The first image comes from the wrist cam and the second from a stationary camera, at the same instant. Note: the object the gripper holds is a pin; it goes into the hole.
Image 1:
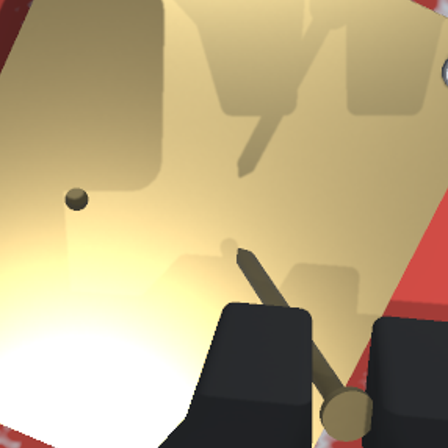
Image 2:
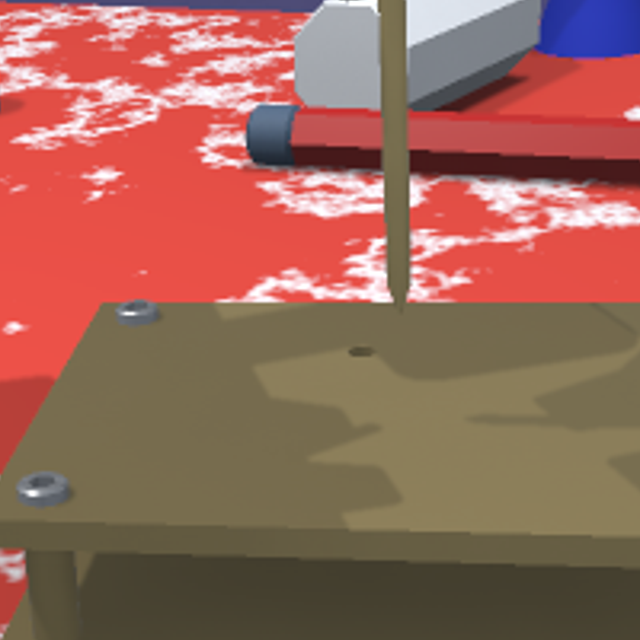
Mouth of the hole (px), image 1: (76, 199)
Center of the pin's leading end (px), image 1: (239, 249)
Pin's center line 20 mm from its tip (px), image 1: (280, 311)
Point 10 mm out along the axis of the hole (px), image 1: (73, 217)
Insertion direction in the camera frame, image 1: [0.00, -0.18, 0.98]
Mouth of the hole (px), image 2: (362, 351)
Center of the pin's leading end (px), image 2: (399, 314)
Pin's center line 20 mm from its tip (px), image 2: (395, 126)
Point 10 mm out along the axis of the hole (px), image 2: (361, 266)
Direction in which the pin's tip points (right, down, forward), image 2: [0.12, 0.77, 0.62]
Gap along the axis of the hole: 11.9 mm
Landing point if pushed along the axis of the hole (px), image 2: (399, 425)
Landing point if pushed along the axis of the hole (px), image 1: (232, 225)
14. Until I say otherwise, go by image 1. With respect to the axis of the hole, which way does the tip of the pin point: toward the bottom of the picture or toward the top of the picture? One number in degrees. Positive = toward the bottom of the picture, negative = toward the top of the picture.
-5.1
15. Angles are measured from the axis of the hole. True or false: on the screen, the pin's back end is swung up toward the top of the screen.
False
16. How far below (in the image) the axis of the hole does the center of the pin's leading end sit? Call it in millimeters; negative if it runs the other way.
3.5
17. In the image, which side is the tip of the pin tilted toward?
Left
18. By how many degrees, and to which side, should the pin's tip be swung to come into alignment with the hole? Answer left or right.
9.0 degrees, right
